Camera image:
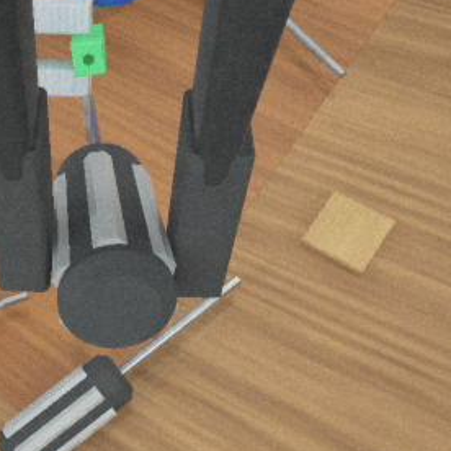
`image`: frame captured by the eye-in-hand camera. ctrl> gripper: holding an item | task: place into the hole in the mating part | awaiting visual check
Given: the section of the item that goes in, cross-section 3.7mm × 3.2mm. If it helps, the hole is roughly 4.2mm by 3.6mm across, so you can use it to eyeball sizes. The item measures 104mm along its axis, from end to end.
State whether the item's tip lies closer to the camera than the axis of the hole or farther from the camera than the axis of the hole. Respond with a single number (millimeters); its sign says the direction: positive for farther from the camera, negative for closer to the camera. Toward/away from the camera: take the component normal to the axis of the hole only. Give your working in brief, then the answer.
Tip at (87,99), hole at (88,59)
Gap along the axis ≈ 27.8 mm
Pushed straight in, it lands at (89,70)
Its miss has a component of 10.8 px farther from the camera
Scale that way ≈ 3.11 px/mm
Offset = 10.8 / 3.11 = 3.5 mm
Answer: 3.5
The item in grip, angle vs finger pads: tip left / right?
Left
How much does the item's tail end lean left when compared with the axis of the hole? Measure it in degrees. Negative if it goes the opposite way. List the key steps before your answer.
Tip at (87,99)
50 mm back along its center line: (98,172)
If it were straight, that would be at (82,171)
The difference has a component of 16.0 px right
At about 4.39 px/mm, that's 16.0 / 4.39 = 3.6 mm
Its tail end leans asin(3.6 / 50) = 4° that way, so its tip points left
Answer: -4
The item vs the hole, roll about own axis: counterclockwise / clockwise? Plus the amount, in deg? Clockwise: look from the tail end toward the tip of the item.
Hard to tell from this view: somewhere between 23° clockwise and 10° counterclockwise. A closer look or another angle would help.
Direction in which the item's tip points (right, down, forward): [-0.02, -0.53, 0.85]
